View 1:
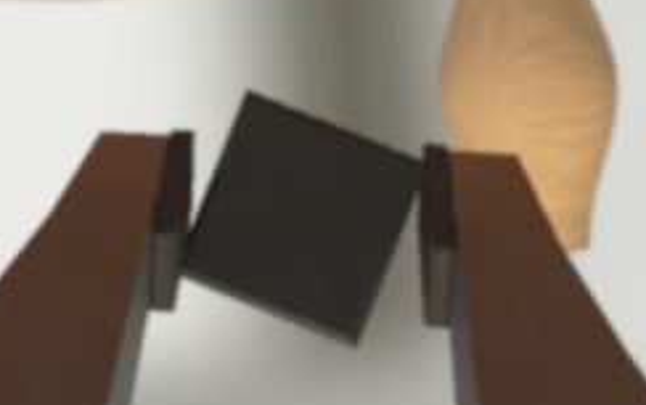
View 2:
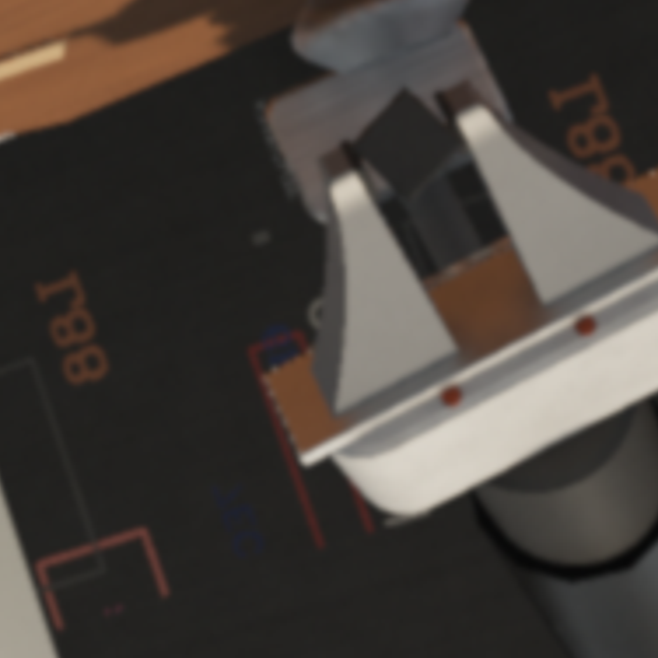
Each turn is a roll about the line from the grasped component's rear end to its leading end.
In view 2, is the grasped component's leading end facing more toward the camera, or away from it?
toward
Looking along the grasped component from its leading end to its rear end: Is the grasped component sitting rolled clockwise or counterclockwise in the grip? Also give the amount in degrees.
19° counterclockwise
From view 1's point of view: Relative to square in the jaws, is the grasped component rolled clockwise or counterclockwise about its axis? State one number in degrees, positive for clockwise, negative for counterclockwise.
+19
